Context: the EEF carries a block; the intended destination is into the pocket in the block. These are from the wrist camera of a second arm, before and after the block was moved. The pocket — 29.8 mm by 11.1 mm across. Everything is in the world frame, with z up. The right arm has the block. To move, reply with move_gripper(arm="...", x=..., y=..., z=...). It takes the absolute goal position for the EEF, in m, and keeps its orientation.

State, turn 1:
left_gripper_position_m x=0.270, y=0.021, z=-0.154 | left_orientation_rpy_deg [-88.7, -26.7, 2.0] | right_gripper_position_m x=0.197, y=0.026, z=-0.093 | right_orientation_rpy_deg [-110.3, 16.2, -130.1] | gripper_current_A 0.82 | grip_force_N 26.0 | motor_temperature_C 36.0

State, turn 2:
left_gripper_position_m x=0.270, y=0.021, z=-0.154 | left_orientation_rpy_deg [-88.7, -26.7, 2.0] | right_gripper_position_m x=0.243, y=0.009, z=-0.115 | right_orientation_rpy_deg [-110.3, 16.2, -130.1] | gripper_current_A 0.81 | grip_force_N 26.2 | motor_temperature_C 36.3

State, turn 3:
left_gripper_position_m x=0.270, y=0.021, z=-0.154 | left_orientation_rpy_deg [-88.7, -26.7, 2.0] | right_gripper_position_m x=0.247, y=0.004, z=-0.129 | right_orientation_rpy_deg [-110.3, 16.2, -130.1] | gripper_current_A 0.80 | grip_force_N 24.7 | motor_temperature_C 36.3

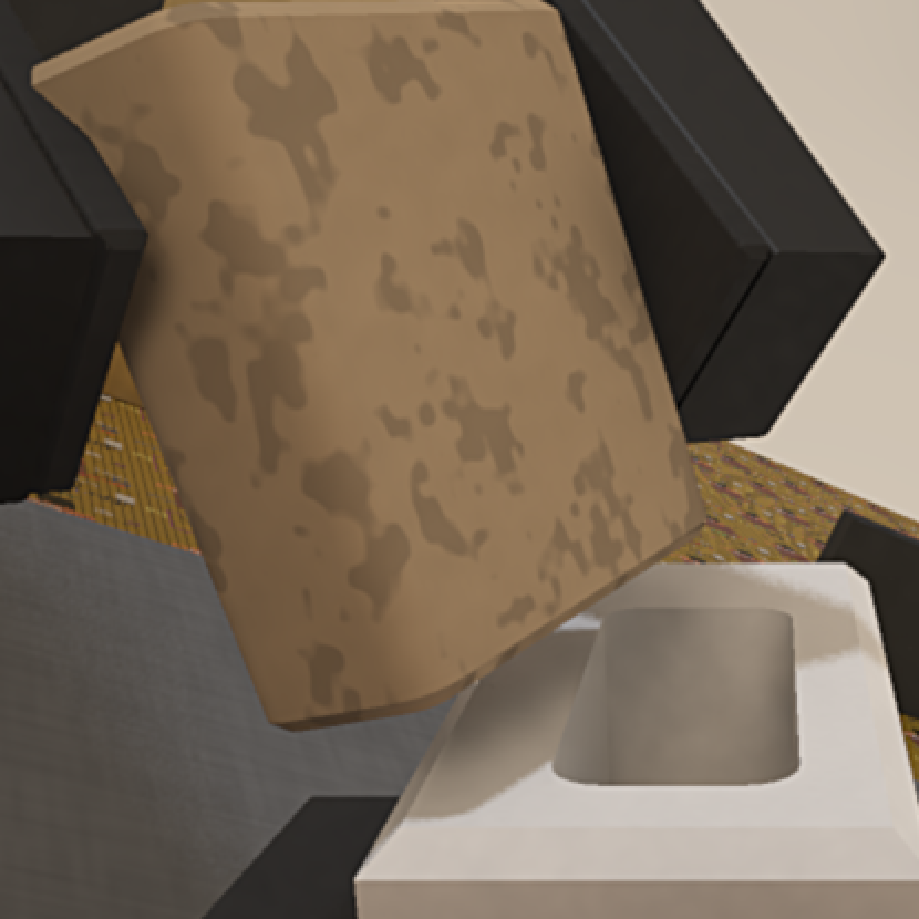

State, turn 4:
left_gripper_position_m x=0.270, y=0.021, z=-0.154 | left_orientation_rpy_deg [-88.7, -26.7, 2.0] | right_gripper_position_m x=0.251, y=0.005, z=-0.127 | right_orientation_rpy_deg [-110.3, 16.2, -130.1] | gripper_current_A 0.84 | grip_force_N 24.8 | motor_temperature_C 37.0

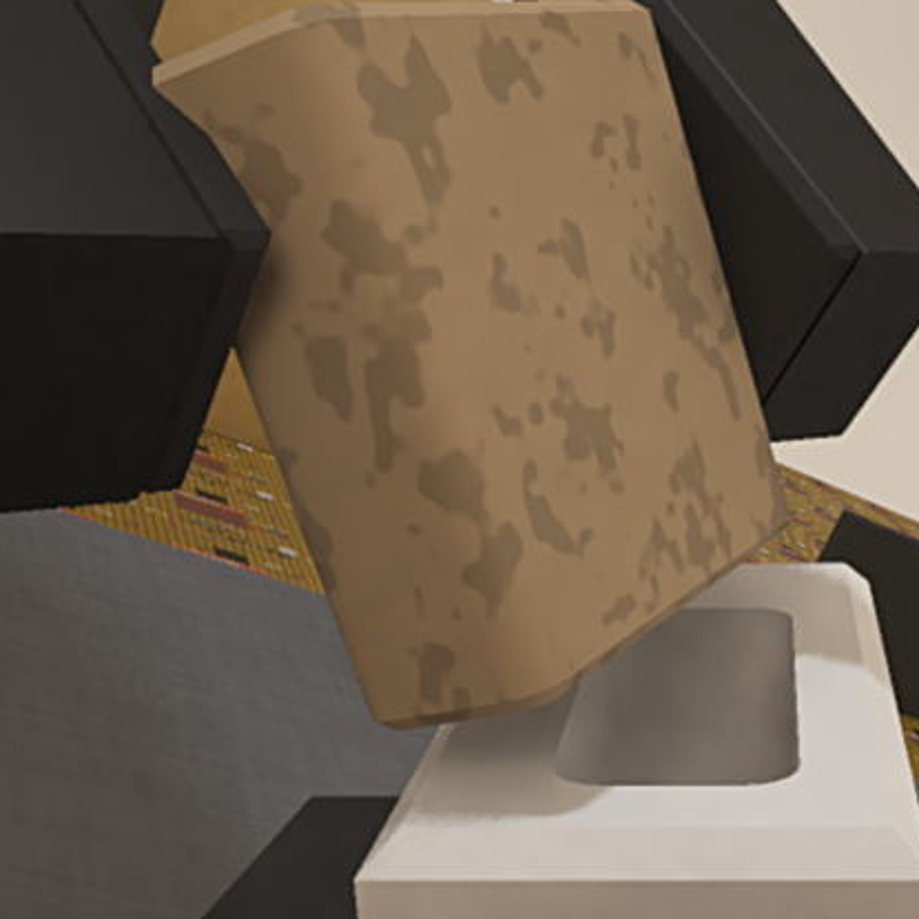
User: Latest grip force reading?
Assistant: 24.8 N
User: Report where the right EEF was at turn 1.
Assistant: x=0.197, y=0.026, z=-0.093
